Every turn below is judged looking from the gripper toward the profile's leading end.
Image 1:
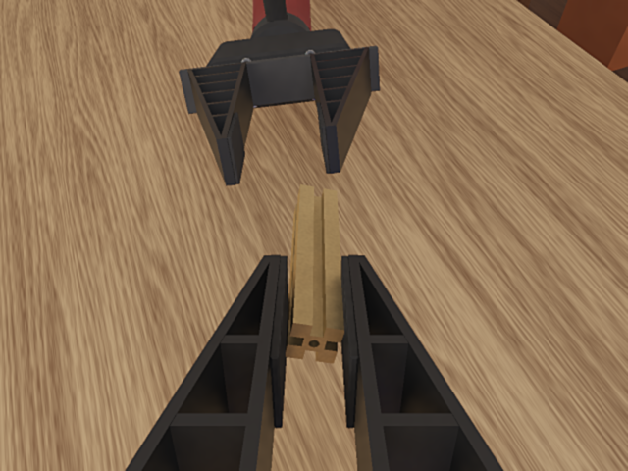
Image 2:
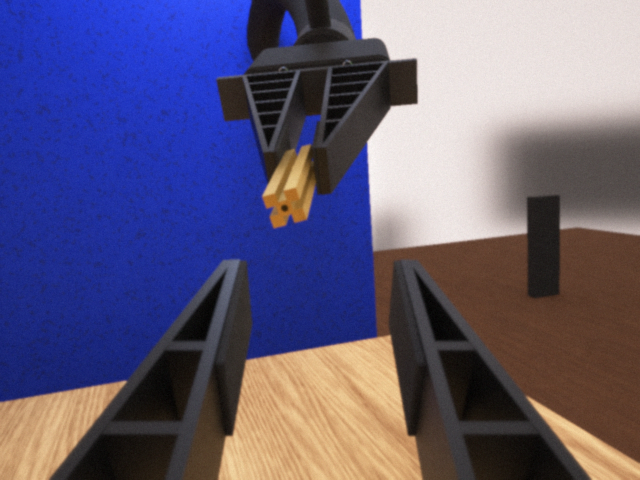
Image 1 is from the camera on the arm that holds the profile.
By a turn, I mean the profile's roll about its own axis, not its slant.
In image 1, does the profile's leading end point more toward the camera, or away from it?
Away
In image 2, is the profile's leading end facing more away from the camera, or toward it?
Toward
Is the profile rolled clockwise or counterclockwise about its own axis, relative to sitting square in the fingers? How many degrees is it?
12° clockwise
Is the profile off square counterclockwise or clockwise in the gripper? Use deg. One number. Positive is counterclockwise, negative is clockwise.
-12
